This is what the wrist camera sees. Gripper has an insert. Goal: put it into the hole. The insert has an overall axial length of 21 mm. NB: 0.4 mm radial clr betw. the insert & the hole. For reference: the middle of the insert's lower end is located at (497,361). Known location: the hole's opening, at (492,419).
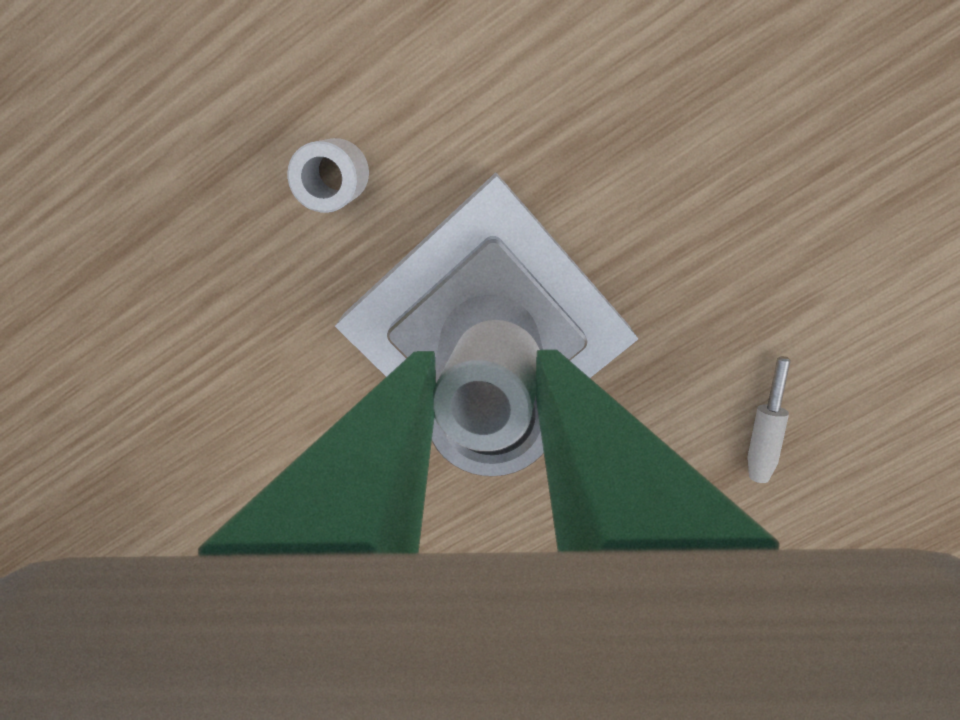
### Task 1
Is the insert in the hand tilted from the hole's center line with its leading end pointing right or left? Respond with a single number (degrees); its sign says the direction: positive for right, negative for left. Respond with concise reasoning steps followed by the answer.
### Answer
Leading end at (497,361)
20 mm back along its center line: (481,405)
If it were straight, that would be at (500,400)
The difference has a component of 18.6 px left
At about 5.6 px/mm, that's 18.6 / 5.6 = 3.3 mm
Its back end leans asin(3.3 / 20) = 9° that way, so its leading end points right
Final answer: 9
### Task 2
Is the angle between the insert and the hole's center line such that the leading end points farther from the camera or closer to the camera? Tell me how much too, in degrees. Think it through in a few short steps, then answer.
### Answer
Leading end at (497,361)
20 mm back along its center line: (481,405)
If it were straight, that would be at (500,400)
The difference has a component of 5.4 px farther from the camera
At about 5.15 px/mm, that's 5.4 / 5.15 = 1.0 mm
Its back end leans asin(1.0 / 20) = 3° that way, so its leading end points closer to the camera
Final answer: 3° closer
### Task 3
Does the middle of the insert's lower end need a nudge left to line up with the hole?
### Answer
Yes
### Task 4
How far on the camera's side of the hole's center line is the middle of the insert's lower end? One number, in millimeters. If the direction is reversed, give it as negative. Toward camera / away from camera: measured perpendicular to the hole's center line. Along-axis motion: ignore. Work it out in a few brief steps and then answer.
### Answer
Leading end at (497,361), hole at (492,419)
Gap along the axis ≈ 2.6 mm
Pushed straight in, it lands at (497,357)
Its miss has a component of 61.3 px closer to the camera
Scale that way ≈ 4.36 px/mm
Offset = 61.3 / 4.36 = 14.1 mm
Final answer: 14.1
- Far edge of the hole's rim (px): (493,458)
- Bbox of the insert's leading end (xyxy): [454, 320, 541, 401]
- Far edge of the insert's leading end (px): (499,401)
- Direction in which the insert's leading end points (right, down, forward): [0.16, -0.39, 0.91]
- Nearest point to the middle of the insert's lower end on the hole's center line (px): (492,424)
